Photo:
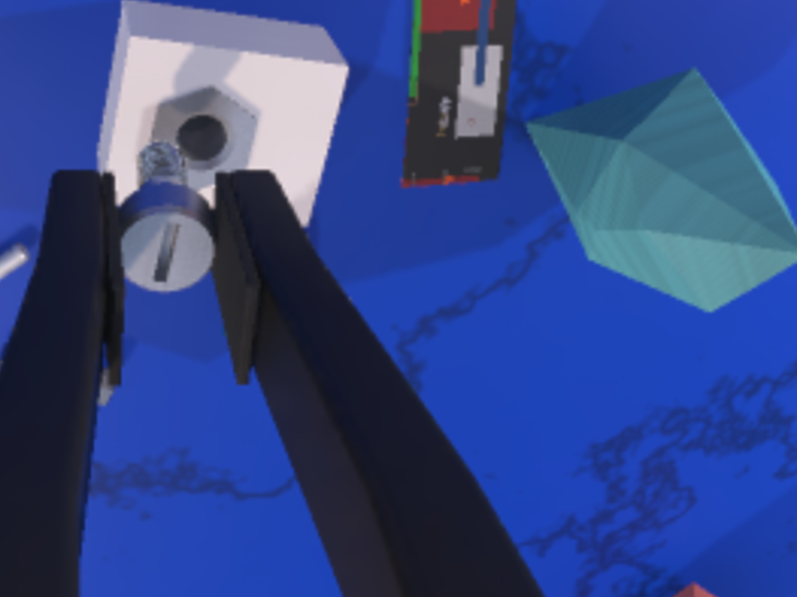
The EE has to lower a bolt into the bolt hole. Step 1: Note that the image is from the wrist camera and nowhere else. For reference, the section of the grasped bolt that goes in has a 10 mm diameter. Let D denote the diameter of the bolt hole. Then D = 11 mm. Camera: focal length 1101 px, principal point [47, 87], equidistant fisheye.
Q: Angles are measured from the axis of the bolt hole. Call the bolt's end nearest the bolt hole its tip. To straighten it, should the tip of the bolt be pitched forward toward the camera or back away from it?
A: The tip should be pitched back away from the camera.

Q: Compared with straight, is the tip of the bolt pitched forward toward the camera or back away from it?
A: The tip is pitched forward toward the camera.

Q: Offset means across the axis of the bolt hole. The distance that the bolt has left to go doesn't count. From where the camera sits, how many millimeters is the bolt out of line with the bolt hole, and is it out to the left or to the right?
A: 9.4 mm, to the left

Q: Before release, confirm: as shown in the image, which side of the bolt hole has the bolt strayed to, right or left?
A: Left

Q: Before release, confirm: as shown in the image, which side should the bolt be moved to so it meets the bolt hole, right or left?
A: Right

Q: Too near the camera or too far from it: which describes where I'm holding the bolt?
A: Too near the camera.

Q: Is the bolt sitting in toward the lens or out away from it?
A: in

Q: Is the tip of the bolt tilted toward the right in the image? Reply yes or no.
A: yes
